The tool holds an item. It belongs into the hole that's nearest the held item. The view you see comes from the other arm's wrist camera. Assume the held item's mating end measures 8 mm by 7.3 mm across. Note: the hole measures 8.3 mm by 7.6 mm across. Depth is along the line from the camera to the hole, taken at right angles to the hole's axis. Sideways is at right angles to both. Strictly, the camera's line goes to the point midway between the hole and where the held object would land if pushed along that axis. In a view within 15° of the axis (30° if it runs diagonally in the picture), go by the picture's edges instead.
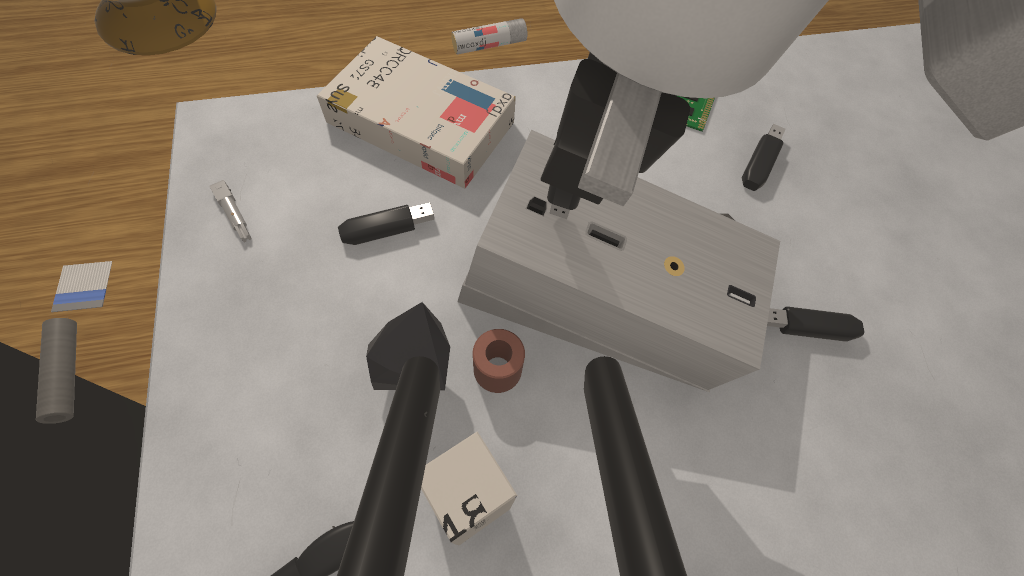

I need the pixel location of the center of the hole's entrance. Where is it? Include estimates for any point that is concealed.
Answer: (537, 205)
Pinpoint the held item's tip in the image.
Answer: (560, 209)
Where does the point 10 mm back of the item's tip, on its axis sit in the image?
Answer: (563, 198)
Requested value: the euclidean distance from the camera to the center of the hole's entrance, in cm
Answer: 23.9 cm
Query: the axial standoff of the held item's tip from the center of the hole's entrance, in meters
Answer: 0.0039
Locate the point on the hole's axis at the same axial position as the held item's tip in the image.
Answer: (539, 200)
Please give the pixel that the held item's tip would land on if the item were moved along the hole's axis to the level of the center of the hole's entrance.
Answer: (558, 214)
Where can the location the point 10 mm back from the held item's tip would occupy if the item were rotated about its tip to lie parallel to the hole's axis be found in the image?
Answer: (567, 197)
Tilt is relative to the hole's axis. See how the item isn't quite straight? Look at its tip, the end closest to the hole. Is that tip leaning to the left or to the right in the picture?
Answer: Right
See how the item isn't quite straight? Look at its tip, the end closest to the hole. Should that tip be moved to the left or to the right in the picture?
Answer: Left
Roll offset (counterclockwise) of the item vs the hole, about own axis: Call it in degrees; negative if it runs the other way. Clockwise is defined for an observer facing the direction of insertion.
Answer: 2
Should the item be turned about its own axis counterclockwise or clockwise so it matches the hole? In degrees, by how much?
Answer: 2° clockwise
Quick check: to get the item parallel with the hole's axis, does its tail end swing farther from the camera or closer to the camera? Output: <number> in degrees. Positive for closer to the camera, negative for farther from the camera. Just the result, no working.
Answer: -9
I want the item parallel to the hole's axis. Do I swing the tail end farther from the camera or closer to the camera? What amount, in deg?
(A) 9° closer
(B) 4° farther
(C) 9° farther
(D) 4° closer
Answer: C
